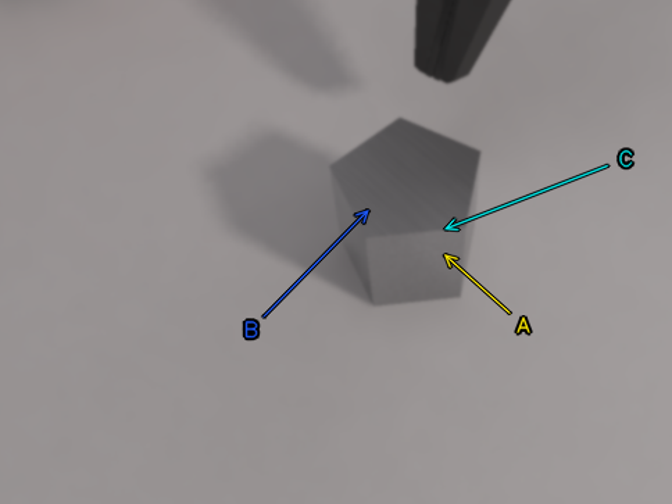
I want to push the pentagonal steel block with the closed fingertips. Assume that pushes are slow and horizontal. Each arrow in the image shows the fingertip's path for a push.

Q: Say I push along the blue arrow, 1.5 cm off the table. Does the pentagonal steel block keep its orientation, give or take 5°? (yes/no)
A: no
